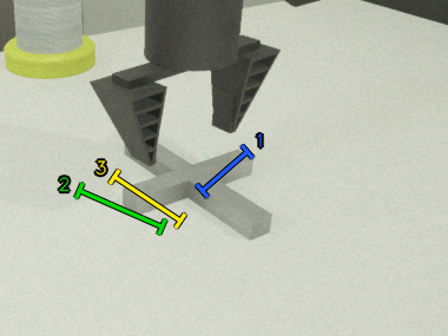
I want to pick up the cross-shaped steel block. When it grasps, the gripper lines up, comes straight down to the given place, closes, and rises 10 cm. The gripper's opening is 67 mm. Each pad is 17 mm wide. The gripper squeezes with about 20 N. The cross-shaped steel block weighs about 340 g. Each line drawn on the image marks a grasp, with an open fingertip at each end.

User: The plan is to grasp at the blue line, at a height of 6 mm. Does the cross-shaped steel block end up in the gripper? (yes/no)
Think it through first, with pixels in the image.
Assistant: Open fingertips: (202, 190) and (247, 151)
Way in: a finger hits the cross-shaped steel block at (213, 186).
Answer: no
